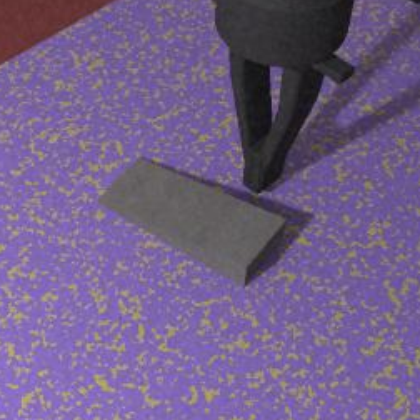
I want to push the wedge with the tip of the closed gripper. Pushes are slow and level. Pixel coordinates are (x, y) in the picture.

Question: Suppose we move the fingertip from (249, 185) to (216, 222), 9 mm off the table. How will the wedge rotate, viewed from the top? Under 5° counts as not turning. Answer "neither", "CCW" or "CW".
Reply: CW
